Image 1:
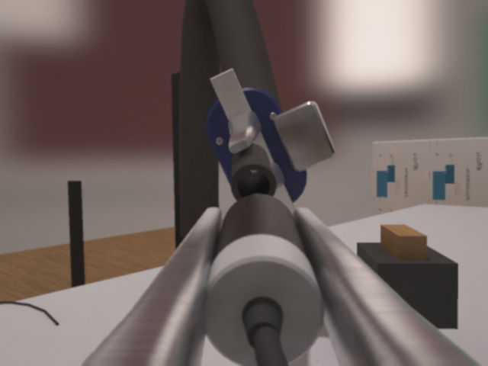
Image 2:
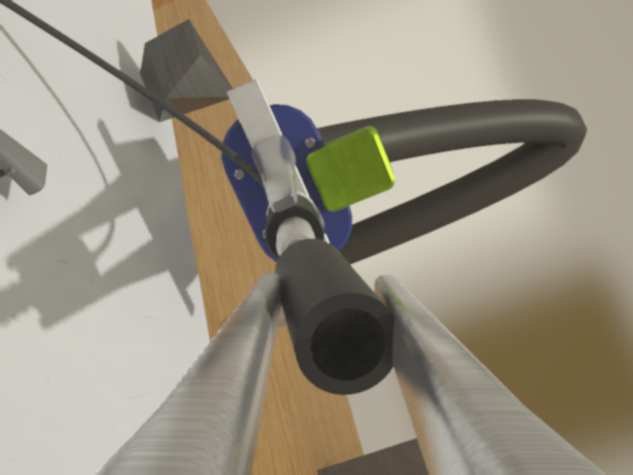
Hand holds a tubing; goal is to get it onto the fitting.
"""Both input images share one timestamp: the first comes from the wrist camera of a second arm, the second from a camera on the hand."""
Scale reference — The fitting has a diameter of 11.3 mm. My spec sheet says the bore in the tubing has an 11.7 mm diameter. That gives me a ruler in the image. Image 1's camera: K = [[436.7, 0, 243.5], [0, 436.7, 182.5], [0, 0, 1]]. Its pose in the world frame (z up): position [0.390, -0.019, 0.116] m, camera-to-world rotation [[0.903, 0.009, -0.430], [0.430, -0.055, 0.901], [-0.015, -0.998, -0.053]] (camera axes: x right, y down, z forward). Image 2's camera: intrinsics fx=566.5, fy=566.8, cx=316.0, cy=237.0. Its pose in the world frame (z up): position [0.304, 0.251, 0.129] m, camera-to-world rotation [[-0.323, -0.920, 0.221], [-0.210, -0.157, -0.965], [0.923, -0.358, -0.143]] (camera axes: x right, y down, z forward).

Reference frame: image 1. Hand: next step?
Tilt the tubing's tail end 4° down in the image, pivoting on its leading end. Move the tubing 1.3 mm right and 1.9 mm down in the image. Then push it straight on.
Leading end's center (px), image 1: (253, 186)
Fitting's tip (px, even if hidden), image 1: (257, 208)
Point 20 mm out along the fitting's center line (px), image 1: (257, 194)
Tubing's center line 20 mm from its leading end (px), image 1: (251, 173)
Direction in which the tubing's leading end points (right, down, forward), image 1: [0.01, 0.26, -0.97]
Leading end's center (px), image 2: (310, 273)
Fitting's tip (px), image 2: (297, 249)
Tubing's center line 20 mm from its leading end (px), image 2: (323, 298)
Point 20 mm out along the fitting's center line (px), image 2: (300, 266)
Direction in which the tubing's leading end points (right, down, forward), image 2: [-0.14, -0.18, 0.97]
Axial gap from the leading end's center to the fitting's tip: 25.1 mm
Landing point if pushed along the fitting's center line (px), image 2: (305, 250)
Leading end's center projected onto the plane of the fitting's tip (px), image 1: (253, 202)
